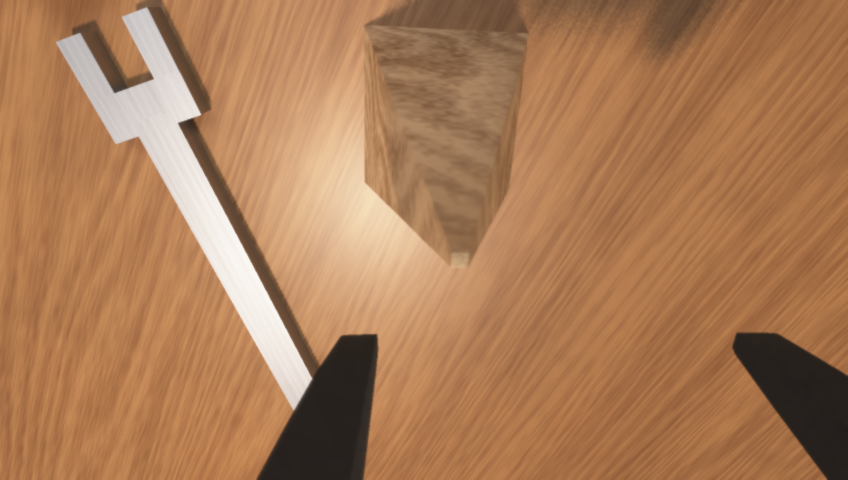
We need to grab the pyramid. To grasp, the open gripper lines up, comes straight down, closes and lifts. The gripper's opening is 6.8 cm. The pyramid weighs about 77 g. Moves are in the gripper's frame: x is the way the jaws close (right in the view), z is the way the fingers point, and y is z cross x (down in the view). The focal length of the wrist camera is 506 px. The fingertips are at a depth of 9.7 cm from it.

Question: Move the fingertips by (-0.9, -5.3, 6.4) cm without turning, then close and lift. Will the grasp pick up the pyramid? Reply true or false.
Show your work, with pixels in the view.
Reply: Open fingertips: (355, 28) and (616, 25)
Their height above the table: 4.3 cm
Way in: clear.
Between the pads: nothing. They close 1.0 cm to the side of it.
Answer: false
